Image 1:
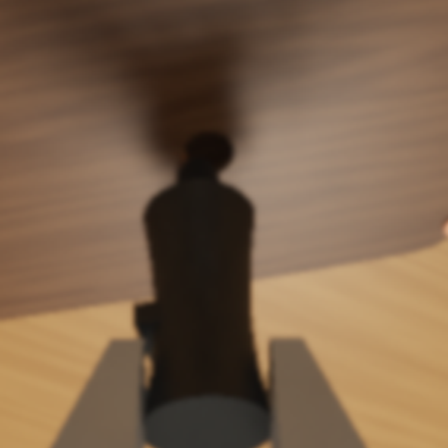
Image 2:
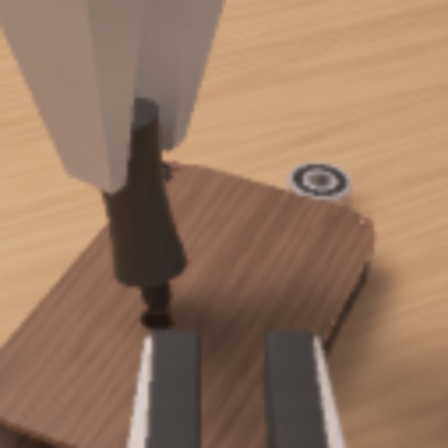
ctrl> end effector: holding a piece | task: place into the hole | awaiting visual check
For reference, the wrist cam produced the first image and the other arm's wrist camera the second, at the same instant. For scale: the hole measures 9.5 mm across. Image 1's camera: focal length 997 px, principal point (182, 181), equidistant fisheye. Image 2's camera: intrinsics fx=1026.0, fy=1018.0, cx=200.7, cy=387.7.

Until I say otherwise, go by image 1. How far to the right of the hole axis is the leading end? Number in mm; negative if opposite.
-2
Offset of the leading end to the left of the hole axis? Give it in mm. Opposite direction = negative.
2
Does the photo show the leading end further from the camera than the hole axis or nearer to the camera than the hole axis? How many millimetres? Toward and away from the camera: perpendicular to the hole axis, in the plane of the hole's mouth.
Further, 1 mm
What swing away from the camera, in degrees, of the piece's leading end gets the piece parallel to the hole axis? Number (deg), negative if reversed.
13
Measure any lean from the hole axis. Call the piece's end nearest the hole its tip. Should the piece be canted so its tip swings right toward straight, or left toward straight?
Right
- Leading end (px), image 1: (197, 168)
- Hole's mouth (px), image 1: (209, 153)
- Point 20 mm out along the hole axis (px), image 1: (210, 213)
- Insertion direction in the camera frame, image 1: [0.01, -0.54, 0.84]
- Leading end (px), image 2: (158, 304)
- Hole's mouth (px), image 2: (157, 319)
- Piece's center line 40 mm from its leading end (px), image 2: (130, 174)
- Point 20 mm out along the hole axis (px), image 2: (159, 262)
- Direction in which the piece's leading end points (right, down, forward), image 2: [0.15, 0.76, 0.63]
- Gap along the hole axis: 3 mm
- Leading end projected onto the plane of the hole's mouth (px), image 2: (158, 312)
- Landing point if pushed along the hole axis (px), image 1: (197, 159)
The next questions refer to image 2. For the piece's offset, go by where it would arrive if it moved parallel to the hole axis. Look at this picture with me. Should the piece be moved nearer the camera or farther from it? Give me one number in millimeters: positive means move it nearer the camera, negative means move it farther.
+3 mm
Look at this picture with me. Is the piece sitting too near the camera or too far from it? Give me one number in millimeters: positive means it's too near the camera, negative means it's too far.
-3 mm
